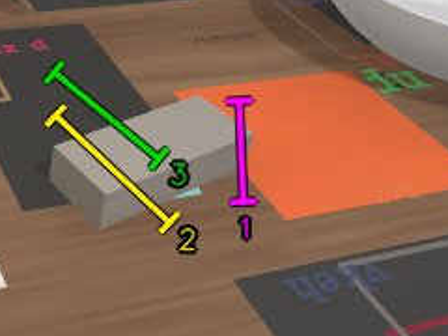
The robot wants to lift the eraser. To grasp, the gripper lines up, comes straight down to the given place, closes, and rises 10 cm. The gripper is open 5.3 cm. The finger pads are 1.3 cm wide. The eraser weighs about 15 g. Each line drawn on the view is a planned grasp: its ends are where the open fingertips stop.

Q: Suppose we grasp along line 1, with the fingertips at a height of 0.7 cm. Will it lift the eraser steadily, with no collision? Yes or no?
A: No
